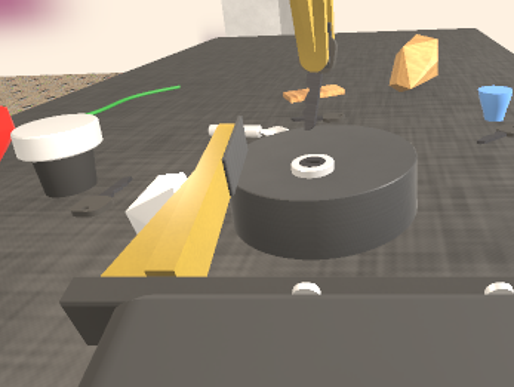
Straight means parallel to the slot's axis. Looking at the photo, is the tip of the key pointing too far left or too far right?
It's pointing too far left.
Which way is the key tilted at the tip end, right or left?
Left
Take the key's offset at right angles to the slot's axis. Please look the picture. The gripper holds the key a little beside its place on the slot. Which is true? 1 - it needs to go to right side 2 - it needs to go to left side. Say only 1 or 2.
1
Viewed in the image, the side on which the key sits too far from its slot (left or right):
Left
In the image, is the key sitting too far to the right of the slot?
No
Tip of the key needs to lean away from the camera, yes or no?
Yes
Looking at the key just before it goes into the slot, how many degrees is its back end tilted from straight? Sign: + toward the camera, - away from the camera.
-13°
